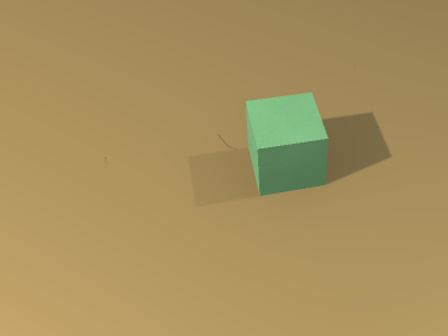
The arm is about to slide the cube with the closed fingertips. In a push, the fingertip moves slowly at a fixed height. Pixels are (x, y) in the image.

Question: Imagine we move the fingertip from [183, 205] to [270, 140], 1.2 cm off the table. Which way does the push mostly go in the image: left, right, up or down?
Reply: right

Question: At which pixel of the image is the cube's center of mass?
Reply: [286, 143]

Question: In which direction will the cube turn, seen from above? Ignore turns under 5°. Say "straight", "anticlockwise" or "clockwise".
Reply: clockwise
